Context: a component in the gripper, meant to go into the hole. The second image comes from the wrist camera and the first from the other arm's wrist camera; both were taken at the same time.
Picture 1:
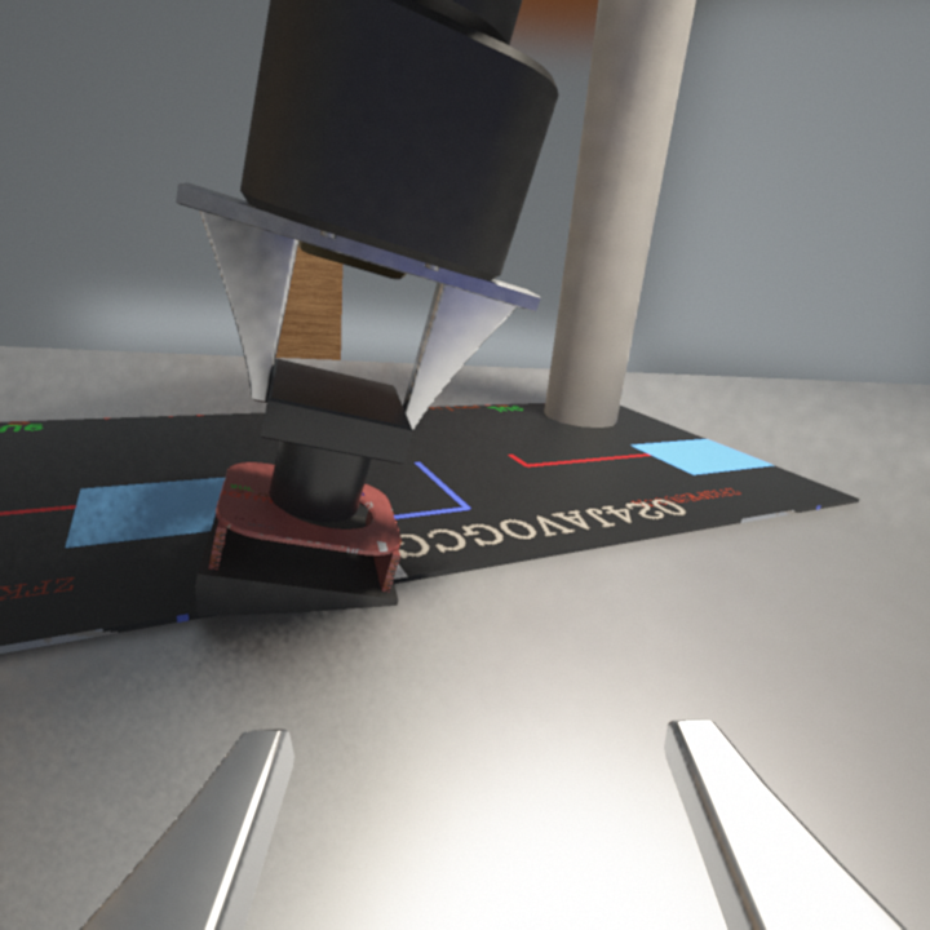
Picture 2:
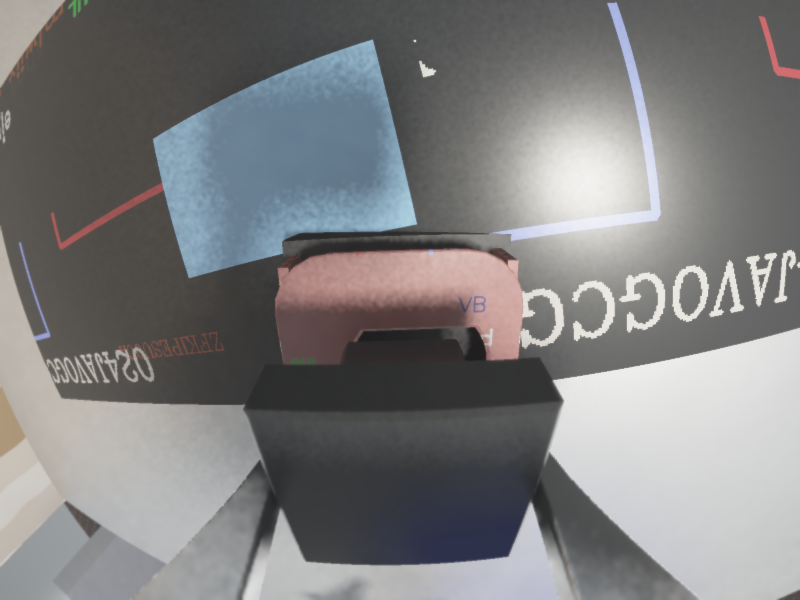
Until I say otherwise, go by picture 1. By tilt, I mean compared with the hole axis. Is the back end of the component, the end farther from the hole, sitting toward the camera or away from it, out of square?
Toward the camera
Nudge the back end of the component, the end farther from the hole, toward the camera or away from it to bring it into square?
Away from it
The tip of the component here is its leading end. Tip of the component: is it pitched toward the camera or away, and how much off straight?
Away, 5°
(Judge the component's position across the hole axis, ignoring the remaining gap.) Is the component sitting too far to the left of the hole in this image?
Yes
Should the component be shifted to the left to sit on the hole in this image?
No
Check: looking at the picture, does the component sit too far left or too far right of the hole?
Too far left
